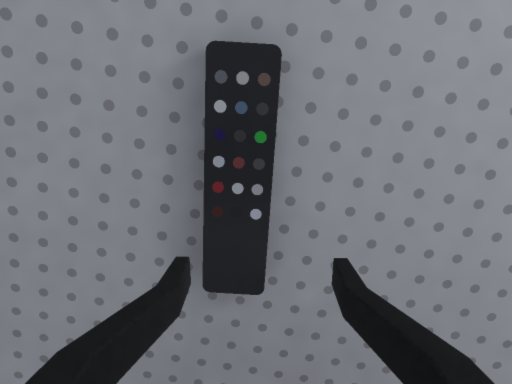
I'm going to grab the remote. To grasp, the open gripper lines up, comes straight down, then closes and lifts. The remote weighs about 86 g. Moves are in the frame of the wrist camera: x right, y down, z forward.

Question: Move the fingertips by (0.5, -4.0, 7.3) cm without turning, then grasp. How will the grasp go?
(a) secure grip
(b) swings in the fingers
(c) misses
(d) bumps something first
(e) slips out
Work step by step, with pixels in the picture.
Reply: Open fingertips: (219, 179) and (314, 180)
Their height above the table: 1.0 cm
Way in: a finger hits the remote at (209, 192).
Answer: d

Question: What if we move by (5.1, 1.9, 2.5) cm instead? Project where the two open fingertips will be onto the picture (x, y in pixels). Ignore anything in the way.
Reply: (303, 298) and (425, 299)
